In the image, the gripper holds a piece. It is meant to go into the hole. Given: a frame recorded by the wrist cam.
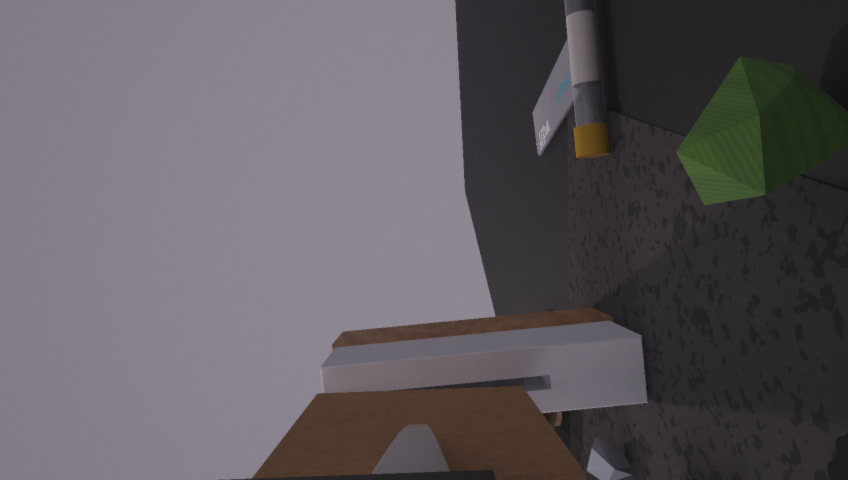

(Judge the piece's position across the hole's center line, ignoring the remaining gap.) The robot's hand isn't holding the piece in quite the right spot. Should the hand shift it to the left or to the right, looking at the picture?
It should shift it to the right.
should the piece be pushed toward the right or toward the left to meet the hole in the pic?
toward the right
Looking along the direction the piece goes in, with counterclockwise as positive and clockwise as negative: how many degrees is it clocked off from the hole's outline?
-3°
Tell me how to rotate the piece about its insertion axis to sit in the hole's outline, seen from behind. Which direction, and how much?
Counterclockwise, 3 degrees
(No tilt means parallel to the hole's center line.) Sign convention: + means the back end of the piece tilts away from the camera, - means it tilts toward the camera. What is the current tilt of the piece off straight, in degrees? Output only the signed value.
-2
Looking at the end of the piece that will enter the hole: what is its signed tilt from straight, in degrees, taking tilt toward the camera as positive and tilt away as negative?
-2°
